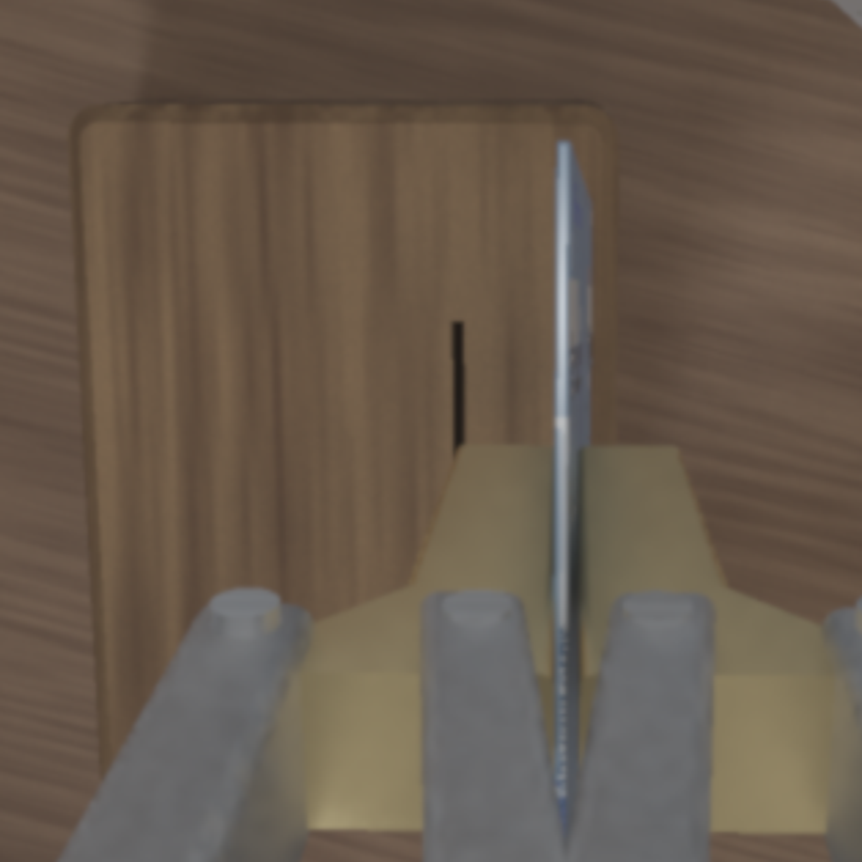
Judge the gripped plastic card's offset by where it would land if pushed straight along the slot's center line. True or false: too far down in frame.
False
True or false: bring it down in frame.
True
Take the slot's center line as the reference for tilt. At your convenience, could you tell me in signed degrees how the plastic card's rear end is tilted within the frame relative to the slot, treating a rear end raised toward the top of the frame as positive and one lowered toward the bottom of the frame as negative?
+7°
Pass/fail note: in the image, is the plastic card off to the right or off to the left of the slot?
Off to the right
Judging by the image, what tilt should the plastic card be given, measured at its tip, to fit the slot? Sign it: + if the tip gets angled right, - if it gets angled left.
-2°
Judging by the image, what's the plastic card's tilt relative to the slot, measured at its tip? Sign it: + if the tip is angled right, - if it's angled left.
2°
